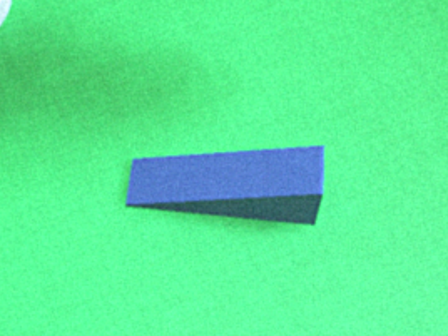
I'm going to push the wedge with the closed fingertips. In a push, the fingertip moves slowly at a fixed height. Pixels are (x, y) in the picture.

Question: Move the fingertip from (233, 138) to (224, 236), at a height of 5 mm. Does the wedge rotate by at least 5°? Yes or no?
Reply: Yes
